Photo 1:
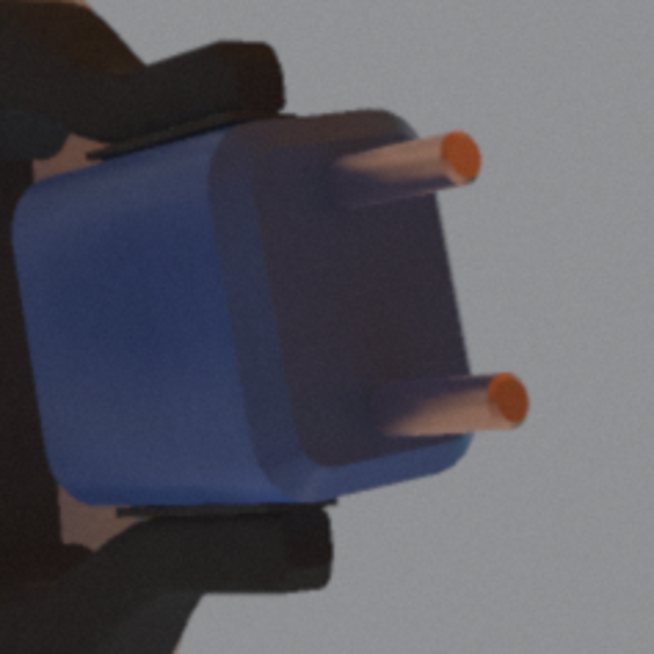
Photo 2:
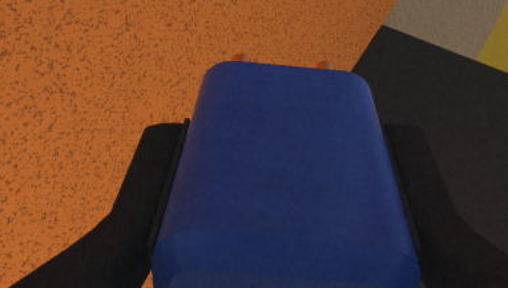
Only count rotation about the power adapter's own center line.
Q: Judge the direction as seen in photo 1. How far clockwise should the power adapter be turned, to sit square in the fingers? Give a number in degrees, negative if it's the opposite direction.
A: 6

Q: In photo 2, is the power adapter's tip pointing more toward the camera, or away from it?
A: Away

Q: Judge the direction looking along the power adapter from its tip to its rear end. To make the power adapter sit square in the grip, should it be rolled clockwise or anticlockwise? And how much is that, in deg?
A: 6° clockwise

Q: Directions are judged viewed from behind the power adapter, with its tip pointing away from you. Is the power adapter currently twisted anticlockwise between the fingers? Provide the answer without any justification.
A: No

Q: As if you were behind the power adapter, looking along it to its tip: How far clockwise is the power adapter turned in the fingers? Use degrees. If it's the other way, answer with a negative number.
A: 6
